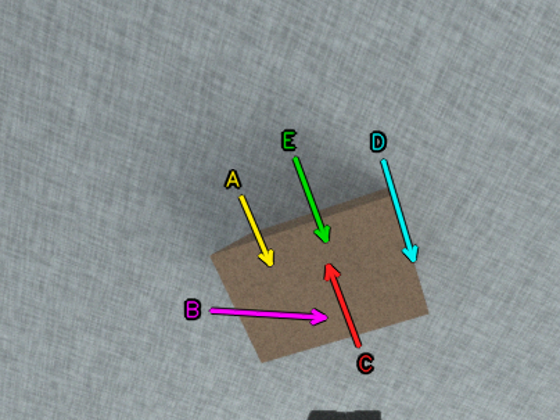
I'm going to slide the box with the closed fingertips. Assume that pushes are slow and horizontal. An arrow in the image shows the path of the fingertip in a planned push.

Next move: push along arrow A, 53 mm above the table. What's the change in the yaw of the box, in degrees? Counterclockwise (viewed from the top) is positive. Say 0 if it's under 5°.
19
